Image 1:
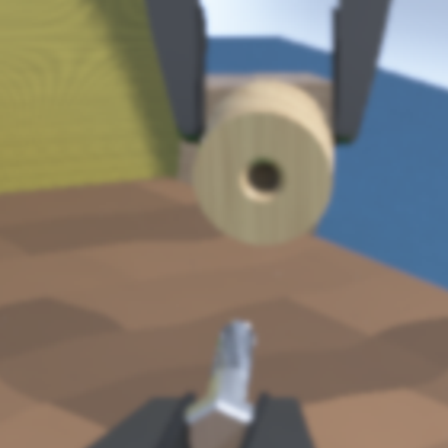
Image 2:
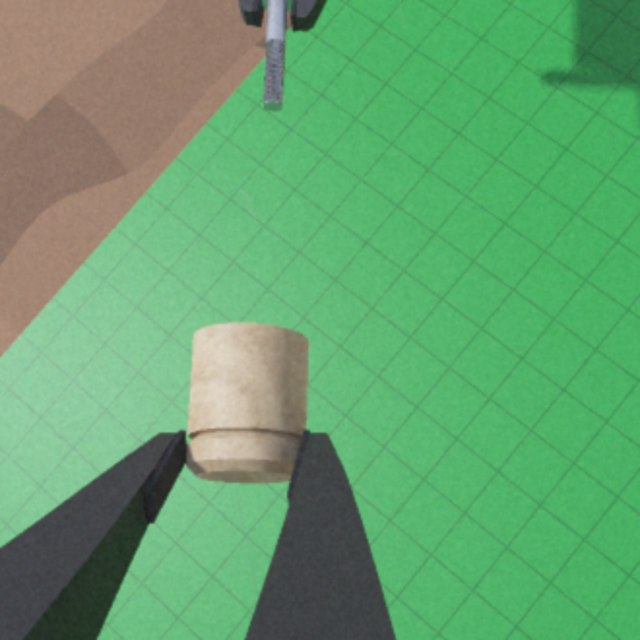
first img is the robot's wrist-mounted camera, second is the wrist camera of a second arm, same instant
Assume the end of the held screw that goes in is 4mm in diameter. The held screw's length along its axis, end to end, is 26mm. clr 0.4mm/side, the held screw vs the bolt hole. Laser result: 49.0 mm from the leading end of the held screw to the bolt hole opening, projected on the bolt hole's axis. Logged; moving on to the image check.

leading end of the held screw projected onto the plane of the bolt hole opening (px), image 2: [263, 349]
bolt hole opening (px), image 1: [263, 179]
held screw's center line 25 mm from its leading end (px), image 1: [220, 430]
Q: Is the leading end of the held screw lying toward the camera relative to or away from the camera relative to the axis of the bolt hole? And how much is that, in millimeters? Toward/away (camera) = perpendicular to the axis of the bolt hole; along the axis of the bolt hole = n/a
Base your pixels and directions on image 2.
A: away, 5 mm
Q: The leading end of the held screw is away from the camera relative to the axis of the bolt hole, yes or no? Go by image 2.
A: yes
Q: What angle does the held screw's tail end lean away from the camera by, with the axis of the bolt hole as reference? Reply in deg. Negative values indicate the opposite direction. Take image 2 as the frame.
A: 0
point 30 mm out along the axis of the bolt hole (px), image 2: [258, 182]
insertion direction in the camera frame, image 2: [0.00, 0.97, -0.23]
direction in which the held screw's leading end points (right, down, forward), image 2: [-0.01, 0.97, -0.24]
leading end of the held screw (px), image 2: [272, 106]
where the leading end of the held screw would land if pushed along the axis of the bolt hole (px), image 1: [257, 217]
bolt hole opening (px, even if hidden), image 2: [251, 340]
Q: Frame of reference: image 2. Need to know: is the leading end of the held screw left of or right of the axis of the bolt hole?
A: right
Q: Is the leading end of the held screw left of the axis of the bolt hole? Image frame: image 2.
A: no
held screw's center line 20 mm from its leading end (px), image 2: [277, 17]
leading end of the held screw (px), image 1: [237, 337]
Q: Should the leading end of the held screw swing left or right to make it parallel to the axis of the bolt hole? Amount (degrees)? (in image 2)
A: right, 1°
